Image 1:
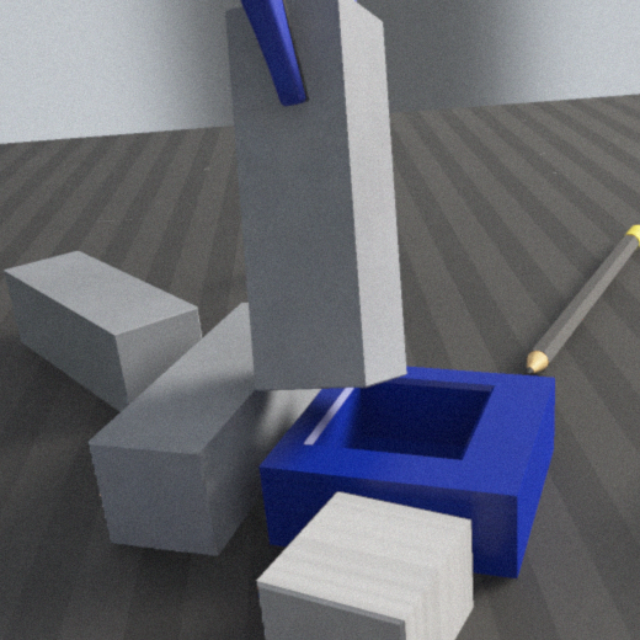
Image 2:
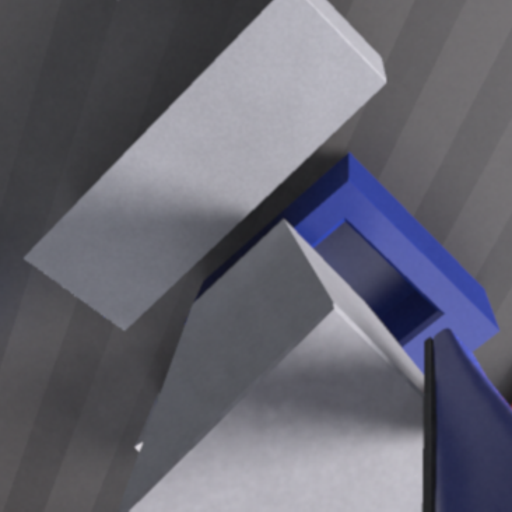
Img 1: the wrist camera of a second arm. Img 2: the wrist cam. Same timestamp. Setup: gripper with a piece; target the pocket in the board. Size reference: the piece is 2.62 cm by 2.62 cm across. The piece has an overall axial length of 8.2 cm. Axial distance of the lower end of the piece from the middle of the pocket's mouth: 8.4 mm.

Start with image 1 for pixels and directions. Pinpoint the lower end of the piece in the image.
[333, 383]
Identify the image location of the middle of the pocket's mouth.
[404, 413]
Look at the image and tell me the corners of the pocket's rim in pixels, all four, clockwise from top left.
[359, 376], [489, 387], [458, 457], [310, 441]
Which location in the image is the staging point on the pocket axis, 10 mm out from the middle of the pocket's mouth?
[401, 374]
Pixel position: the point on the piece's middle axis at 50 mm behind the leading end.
[317, 161]
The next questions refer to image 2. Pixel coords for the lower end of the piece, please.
[280, 302]
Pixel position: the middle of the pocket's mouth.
[341, 312]
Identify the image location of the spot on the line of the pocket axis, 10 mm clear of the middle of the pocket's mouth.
[340, 337]
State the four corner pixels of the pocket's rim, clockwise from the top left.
[241, 311], [344, 223], [438, 313], [339, 392]
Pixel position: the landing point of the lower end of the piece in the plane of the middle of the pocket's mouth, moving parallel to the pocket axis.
[284, 282]
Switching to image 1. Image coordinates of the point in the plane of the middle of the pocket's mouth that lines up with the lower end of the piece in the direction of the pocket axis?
[336, 415]
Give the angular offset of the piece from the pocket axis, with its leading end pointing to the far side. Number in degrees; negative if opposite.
-21
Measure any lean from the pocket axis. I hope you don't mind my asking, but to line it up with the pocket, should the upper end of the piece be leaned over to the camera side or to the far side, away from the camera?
Camera side
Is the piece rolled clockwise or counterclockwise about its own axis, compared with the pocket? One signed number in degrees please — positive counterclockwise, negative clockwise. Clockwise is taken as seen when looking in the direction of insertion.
-2
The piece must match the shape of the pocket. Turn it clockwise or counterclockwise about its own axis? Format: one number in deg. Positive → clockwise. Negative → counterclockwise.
-2
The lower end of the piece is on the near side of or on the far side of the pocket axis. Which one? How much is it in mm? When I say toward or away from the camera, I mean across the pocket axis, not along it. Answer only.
Far side, 2 mm
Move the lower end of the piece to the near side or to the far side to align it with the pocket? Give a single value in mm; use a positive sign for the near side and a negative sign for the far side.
2
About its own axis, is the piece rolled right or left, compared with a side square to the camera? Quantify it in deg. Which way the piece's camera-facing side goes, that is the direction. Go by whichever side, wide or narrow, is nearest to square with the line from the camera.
Left, 24°
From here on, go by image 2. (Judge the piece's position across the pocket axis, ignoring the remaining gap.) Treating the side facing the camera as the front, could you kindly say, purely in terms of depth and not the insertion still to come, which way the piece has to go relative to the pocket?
Toward the back
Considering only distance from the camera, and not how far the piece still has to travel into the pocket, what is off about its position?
It is too close to the camera
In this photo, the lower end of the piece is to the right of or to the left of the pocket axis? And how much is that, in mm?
Left, 14 mm
